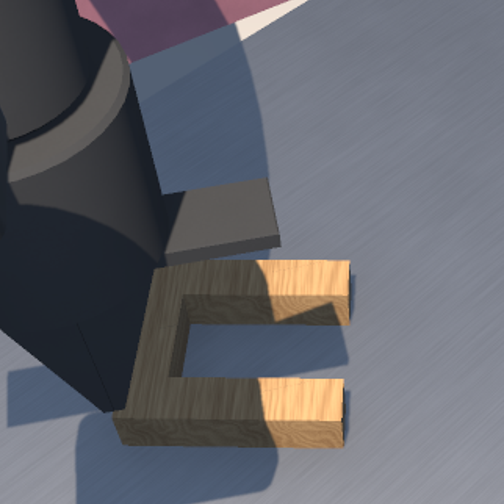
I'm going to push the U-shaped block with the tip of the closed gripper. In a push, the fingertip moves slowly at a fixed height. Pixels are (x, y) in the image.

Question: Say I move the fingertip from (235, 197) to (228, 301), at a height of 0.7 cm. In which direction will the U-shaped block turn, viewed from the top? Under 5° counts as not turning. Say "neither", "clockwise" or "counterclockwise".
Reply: neither
